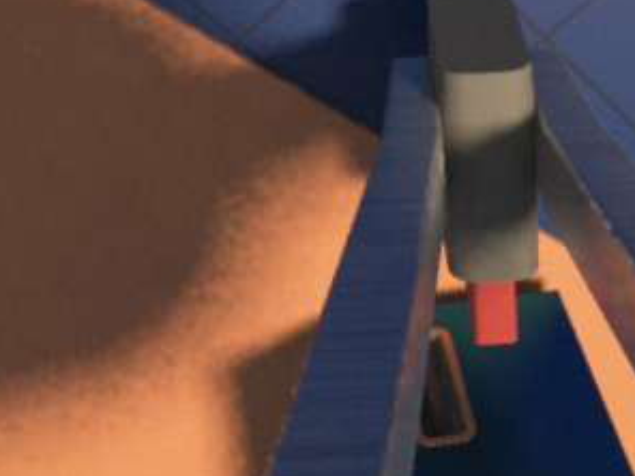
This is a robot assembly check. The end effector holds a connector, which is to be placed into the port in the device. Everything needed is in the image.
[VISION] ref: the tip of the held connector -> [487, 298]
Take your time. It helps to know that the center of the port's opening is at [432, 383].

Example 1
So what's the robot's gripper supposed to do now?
Tilt the connector's back end 2 degrees toward the camera, pivoting on its tip. Twist it 6 degrees counterclockwise, as seen from its back end. Move the connector 7.8 mm left and 1.9 mm toward the camera. Then push it straight in.
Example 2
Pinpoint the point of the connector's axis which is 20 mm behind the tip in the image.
[482, 161]
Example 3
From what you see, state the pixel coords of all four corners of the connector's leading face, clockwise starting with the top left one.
[461, 256], [499, 254], [517, 344], [475, 346]
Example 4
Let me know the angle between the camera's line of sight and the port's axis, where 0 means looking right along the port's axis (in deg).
48 degrees
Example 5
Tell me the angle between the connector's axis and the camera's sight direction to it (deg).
53 degrees
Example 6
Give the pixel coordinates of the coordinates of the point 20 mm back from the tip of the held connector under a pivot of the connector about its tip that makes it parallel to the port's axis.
[480, 164]
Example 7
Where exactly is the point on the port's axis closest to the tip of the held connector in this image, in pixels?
[427, 309]
